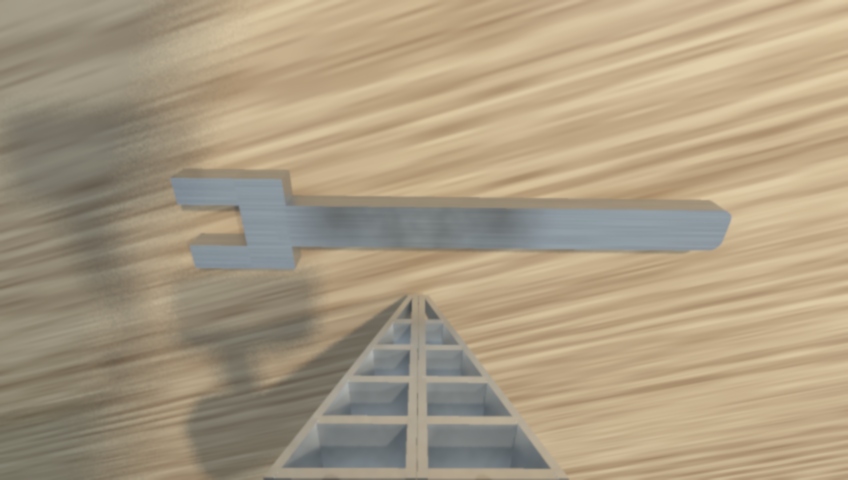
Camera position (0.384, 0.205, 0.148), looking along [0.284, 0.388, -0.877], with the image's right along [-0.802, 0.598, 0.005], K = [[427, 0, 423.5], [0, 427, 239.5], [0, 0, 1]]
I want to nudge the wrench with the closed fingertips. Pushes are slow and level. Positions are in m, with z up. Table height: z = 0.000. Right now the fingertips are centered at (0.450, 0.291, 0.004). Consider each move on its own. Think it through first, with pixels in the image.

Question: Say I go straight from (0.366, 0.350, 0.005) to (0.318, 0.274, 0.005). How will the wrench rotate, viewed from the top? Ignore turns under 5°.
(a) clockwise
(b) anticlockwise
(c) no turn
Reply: Center of mass: (431, 222)
Path: (666, 296) to (724, 63)
Looking along the push, its line passes 0.095 m right of the center of mass.
Pushing on the right turns it counterclockwise.
Answer: b

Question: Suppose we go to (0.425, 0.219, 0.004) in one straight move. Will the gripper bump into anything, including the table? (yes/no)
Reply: Path of the gripper's tip: (418, 301) to (349, 126)
Height above the table: 0.004 m to 0.004 m
After 0.027 m, a finger hits the wrench at (397, 246).
Answer: yes

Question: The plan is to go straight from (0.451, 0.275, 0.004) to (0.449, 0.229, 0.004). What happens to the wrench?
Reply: Center of mass: (431, 222)
Path: (393, 277) to (317, 189)
Looking along the push, its line passes 0.027 m left of the center of mass.
Pushing on the left turns it clockwise.
Answer: It slides, and turns clockwise by about 10° (seen from above).
